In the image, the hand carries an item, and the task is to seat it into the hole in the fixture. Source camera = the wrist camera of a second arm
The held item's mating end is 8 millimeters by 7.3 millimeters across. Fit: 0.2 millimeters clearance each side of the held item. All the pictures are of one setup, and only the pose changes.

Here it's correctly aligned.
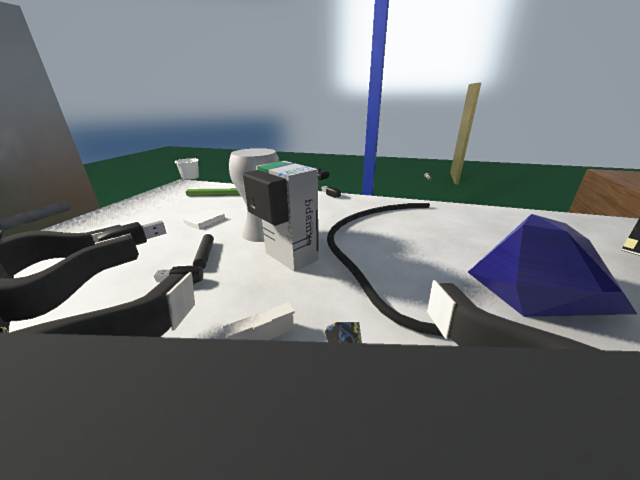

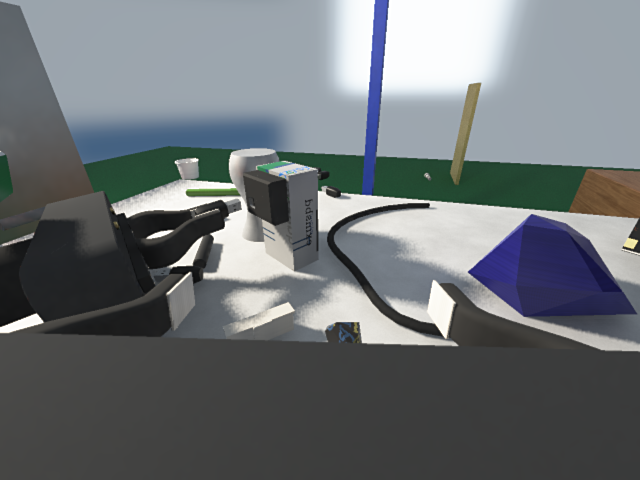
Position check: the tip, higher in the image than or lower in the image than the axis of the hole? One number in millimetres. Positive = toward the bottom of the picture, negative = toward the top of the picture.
-1.7
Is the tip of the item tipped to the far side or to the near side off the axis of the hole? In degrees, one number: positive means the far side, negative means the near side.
-6
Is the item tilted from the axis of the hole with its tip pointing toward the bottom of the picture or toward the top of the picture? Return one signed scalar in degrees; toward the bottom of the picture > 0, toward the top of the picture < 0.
-3
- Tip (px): (239, 203)

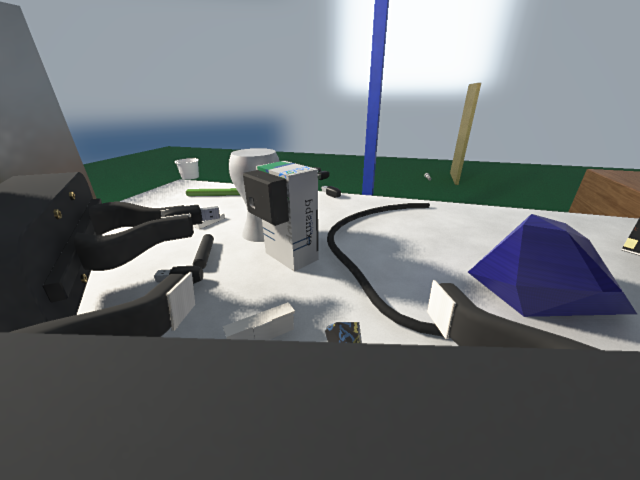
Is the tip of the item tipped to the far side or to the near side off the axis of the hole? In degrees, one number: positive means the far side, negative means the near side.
-12
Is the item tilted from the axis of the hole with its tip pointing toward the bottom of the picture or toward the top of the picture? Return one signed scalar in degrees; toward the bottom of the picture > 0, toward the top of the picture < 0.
8
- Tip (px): (218, 211)

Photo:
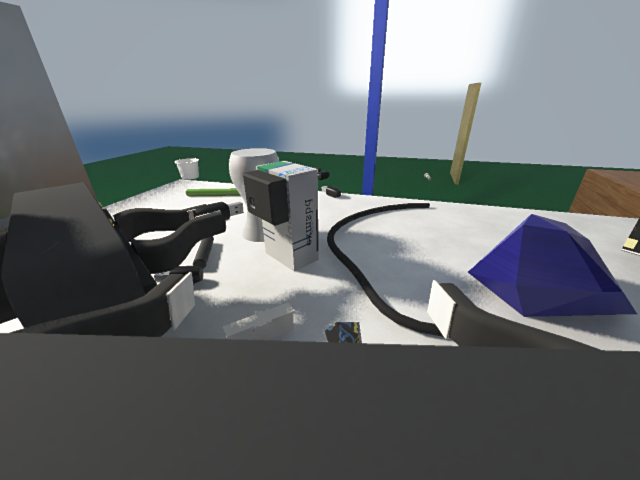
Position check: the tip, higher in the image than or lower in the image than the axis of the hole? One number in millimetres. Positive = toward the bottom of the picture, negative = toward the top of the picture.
1.2
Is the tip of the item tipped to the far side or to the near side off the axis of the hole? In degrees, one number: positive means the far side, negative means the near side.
1
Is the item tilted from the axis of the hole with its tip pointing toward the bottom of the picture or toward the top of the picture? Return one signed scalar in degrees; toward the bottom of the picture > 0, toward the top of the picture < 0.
2
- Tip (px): (241, 206)

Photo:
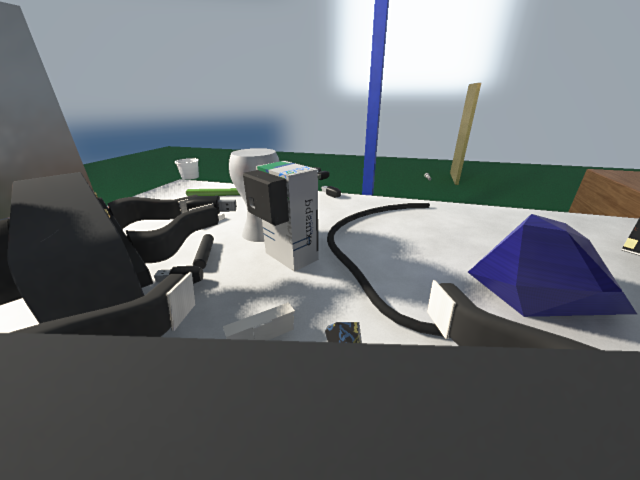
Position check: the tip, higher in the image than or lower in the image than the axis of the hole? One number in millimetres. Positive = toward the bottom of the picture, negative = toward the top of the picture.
-1.3
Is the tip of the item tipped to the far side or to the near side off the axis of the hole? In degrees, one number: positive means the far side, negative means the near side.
-32
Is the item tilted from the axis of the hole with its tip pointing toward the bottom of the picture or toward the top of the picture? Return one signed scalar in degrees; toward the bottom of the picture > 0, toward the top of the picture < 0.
14
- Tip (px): (235, 204)

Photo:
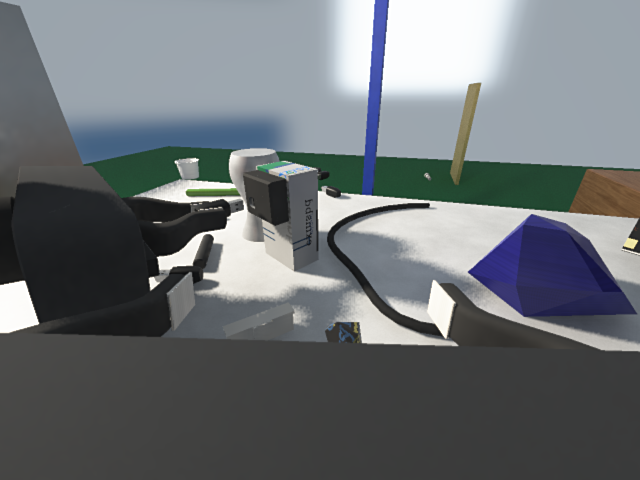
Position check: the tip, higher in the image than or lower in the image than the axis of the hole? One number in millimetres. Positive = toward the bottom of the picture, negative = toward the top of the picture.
-1.1
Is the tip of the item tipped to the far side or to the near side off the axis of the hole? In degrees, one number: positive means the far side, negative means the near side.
0
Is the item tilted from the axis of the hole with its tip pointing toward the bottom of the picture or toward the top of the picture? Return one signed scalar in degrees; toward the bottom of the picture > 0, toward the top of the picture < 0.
0
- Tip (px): (241, 203)

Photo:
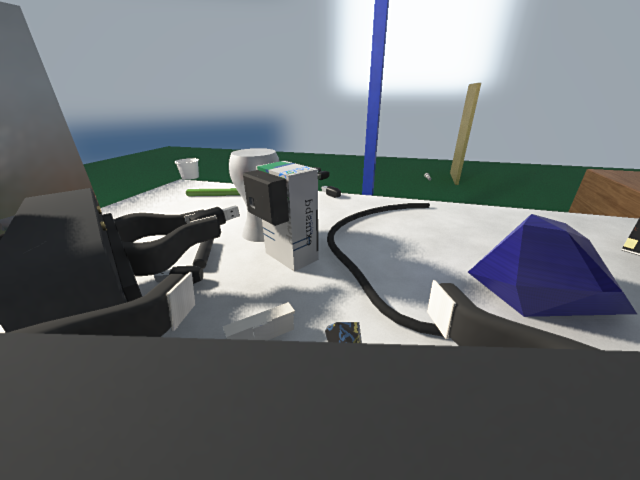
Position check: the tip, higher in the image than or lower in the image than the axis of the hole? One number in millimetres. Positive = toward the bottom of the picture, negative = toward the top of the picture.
2.9
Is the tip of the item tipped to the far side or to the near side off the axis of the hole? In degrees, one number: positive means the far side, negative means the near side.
-5
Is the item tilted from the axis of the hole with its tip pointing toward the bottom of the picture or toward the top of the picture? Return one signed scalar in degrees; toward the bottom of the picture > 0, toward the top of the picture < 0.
-1
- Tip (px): (237, 210)

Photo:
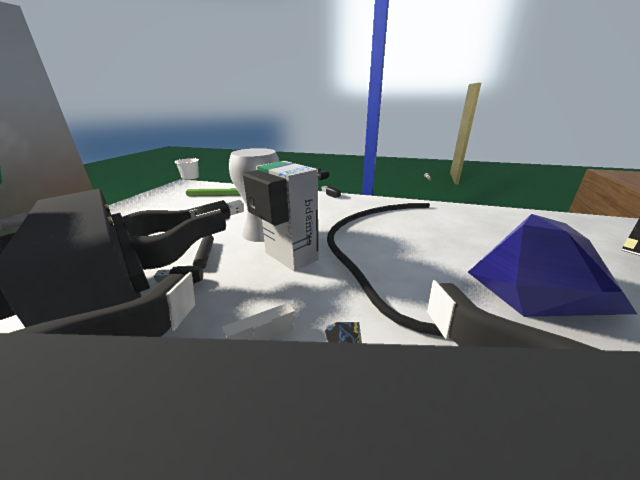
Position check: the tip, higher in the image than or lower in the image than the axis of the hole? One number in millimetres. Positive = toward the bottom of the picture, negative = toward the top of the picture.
0.2
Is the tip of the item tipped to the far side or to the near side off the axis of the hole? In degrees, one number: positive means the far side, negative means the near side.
-5
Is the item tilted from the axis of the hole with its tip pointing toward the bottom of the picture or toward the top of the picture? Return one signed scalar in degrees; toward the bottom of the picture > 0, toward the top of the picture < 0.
0
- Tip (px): (242, 205)
